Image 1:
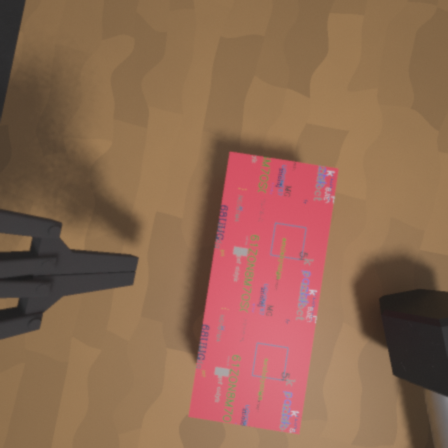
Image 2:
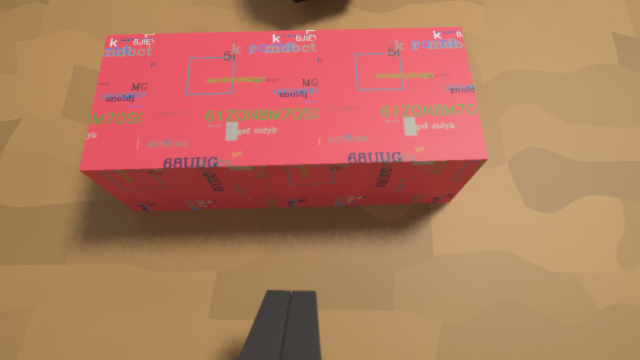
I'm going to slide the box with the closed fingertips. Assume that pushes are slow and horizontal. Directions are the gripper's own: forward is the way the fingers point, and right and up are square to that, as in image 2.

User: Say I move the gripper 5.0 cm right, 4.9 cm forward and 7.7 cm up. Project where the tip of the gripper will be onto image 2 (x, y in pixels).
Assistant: (415, 86)

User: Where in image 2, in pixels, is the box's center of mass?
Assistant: (289, 124)

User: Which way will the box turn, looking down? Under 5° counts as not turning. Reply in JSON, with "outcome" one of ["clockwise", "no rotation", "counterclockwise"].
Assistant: {"outcome": "counterclockwise"}

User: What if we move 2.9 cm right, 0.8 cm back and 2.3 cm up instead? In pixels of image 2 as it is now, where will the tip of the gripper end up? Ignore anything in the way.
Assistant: (379, 247)

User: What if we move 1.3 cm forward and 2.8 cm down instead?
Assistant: (293, 354)
